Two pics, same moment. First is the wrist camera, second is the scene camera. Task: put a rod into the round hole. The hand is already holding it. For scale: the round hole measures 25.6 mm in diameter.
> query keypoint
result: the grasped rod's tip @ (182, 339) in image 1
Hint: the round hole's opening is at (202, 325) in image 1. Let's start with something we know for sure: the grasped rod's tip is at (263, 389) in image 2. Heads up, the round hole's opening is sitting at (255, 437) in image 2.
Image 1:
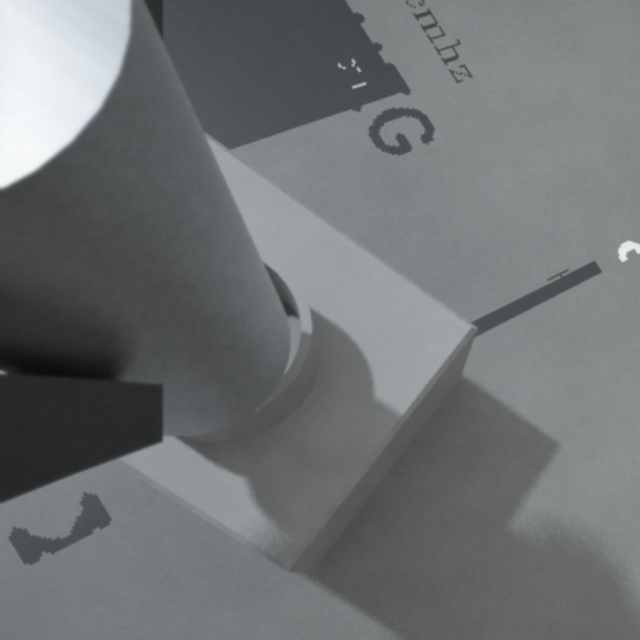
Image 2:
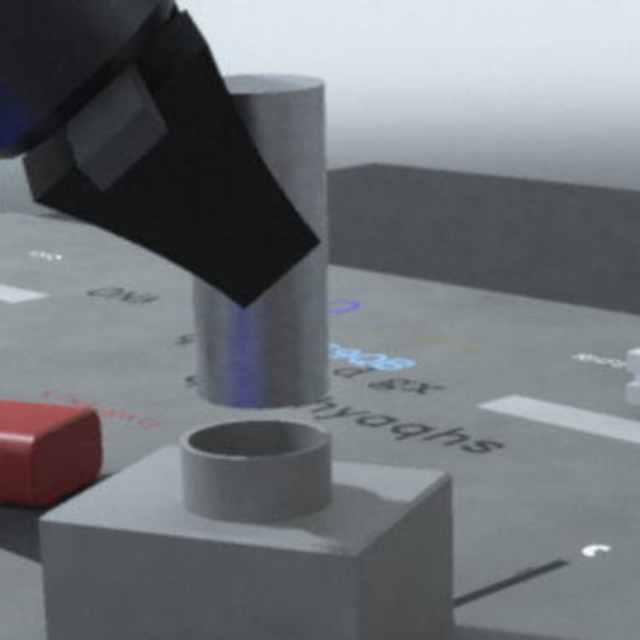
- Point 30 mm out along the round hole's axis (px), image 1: (120, 217)
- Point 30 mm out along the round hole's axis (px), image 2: (249, 281)
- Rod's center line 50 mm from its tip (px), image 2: (255, 117)
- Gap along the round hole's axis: 10.8 mm
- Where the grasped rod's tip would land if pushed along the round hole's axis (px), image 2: (265, 445)
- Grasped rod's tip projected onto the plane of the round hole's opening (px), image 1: (205, 365)
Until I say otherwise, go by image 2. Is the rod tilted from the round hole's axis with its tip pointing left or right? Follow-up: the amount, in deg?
0°
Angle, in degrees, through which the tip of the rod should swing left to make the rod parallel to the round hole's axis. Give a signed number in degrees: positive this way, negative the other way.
0
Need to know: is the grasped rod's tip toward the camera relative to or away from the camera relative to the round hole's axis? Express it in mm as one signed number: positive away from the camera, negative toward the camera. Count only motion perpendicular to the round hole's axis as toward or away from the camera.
-5.6
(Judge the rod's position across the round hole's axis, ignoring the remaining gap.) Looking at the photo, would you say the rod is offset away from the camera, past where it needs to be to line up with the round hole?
No
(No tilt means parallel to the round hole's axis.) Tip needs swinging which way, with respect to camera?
Toward the camera.
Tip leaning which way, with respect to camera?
Away from the camera.
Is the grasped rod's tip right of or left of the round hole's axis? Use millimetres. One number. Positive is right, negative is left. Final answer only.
1.8
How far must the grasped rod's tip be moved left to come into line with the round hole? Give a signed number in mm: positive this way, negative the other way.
1.8
